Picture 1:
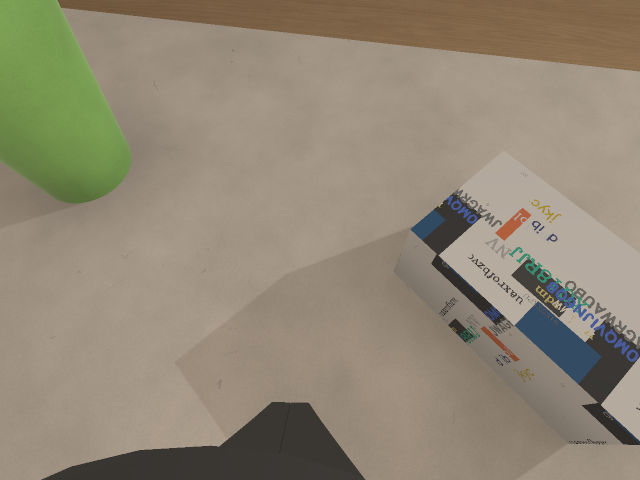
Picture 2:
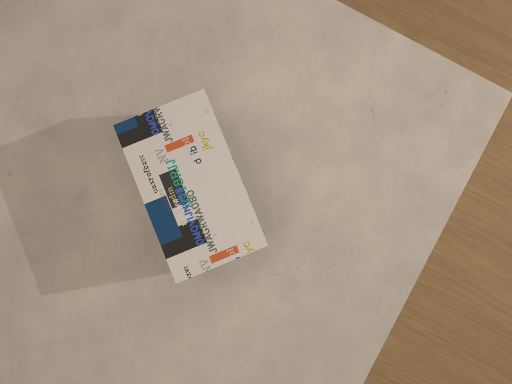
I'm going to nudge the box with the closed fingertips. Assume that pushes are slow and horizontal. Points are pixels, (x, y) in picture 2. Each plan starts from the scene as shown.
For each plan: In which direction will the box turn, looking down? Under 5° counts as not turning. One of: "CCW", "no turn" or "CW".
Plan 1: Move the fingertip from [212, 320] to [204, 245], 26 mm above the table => no turn
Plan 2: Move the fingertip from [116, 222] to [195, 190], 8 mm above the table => no turn
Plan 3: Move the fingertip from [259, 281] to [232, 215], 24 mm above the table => CCW
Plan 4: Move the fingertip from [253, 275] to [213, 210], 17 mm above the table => no turn
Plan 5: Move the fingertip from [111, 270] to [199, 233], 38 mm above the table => CCW
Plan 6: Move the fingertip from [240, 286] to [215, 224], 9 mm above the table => no turn
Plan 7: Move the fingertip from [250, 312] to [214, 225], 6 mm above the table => no turn
